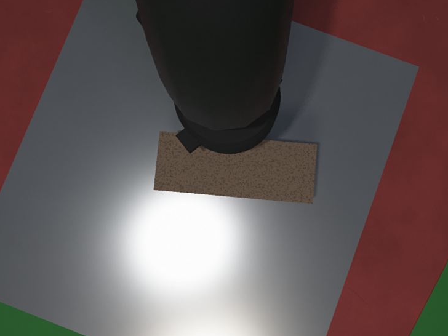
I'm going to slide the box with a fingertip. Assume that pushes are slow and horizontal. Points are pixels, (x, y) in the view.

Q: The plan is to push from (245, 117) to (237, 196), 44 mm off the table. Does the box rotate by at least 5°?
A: Yes.
